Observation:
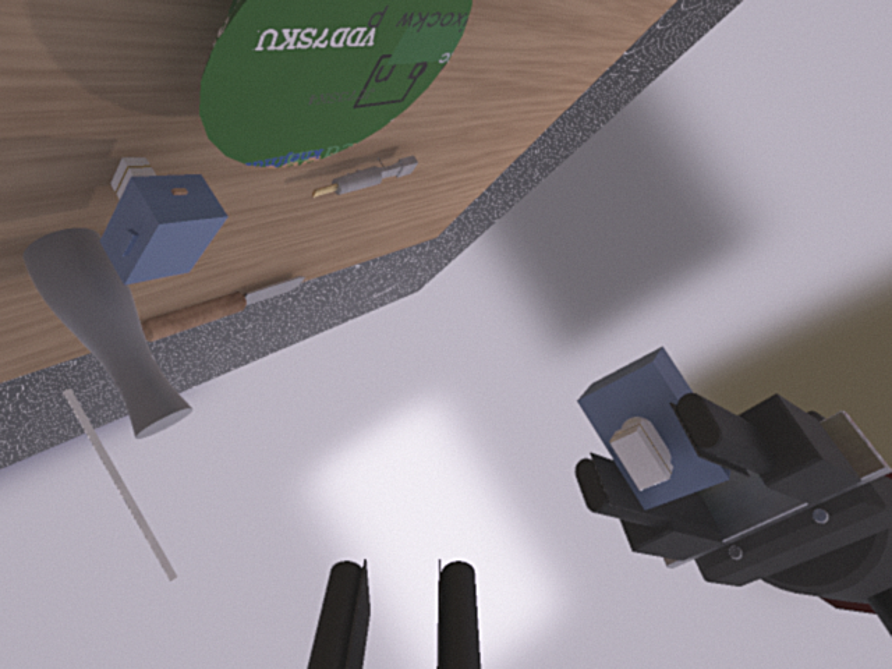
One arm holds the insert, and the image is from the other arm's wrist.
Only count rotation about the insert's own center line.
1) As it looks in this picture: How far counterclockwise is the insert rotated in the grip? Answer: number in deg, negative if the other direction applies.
-7

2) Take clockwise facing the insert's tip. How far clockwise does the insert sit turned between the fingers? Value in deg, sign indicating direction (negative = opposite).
7

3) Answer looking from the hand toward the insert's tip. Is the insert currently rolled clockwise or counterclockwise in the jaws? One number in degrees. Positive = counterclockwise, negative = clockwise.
7
